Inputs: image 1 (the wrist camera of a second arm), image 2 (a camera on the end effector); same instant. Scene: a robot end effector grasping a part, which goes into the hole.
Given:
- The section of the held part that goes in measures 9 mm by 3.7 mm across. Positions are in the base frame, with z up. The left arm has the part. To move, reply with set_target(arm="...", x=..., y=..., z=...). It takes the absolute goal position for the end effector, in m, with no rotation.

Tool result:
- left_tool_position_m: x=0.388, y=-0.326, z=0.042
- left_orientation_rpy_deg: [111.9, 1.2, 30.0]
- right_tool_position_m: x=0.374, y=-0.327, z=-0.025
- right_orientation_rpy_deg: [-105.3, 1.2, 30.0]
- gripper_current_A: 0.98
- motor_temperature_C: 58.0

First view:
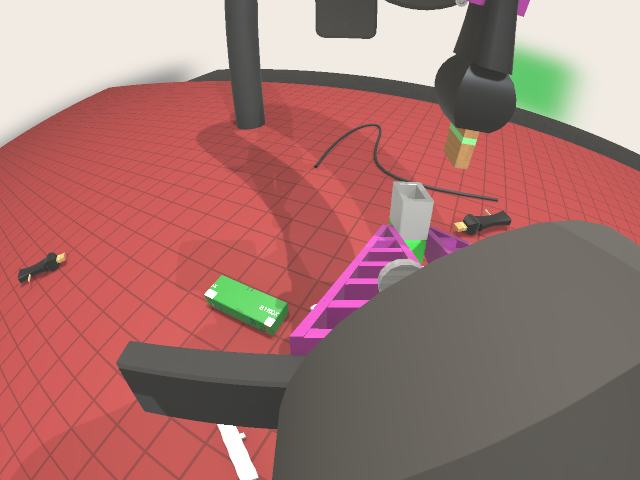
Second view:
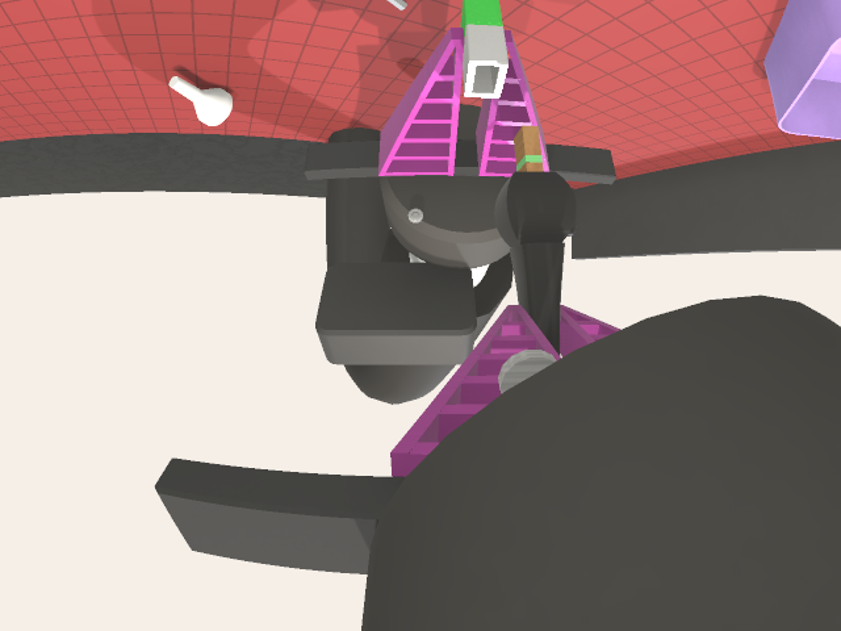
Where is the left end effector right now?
x=0.388, y=-0.326, z=0.042

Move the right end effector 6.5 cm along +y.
set_target(arm="right", x=0.374, y=-0.262, z=-0.025)

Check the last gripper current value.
0.98 A
